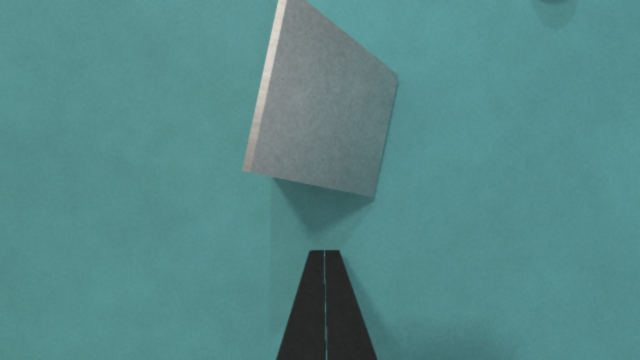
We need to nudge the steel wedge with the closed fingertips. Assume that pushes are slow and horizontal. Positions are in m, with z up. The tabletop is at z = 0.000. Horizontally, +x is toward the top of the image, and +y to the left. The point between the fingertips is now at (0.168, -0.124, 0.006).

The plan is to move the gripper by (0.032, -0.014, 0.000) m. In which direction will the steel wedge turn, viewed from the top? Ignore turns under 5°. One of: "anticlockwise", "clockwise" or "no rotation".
anticlockwise
